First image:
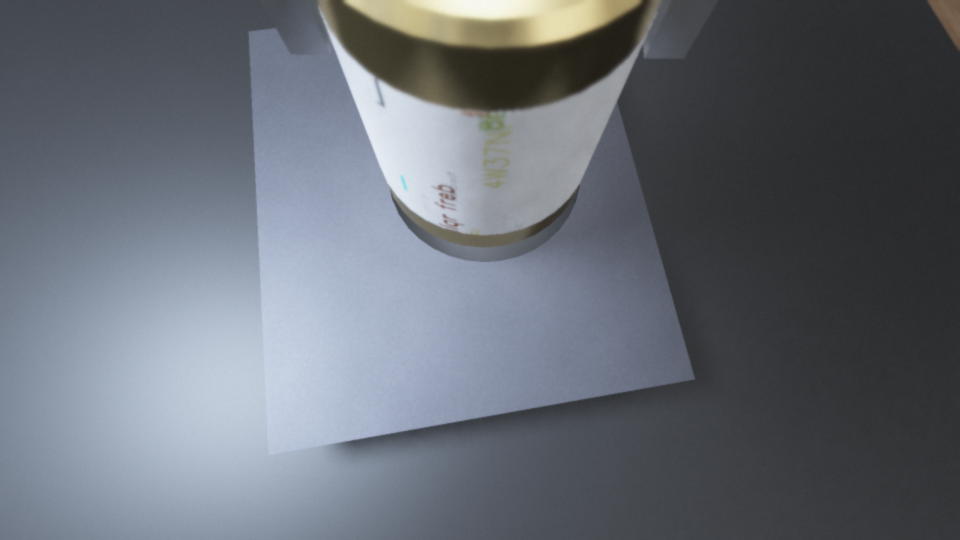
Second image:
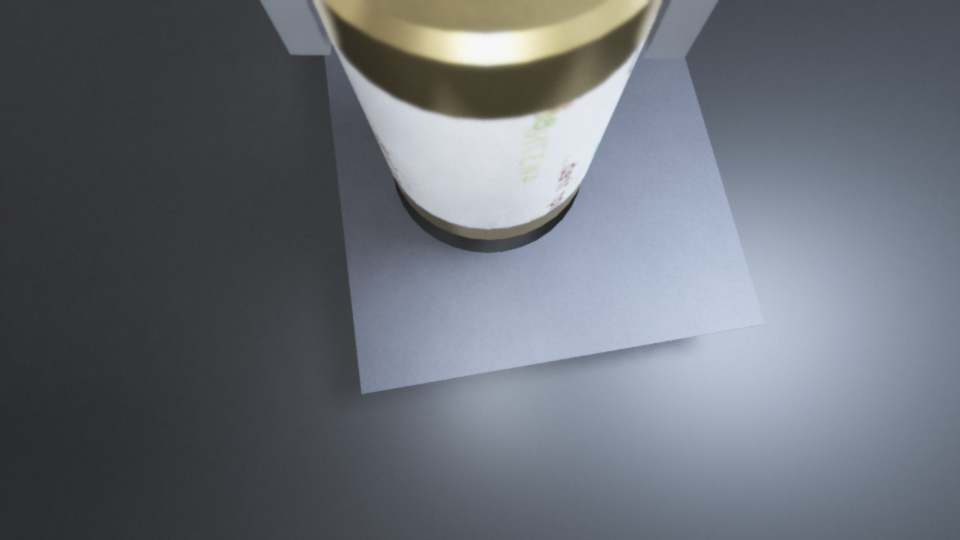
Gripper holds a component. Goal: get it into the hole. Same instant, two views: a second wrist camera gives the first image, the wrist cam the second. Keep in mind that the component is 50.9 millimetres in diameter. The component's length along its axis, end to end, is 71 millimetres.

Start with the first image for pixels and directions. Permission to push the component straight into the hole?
Yes. It's lined up and straight, so slide it straight in.
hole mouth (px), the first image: (484, 170)
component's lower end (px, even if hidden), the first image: (483, 156)
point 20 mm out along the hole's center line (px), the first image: (485, 129)
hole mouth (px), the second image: (487, 161)
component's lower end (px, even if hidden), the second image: (489, 148)
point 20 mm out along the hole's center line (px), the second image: (487, 122)
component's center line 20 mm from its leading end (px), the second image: (488, 104)
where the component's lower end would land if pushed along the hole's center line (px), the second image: (489, 161)
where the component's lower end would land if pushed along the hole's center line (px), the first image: (482, 170)
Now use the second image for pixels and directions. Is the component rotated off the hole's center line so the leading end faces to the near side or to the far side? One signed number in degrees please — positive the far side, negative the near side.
0
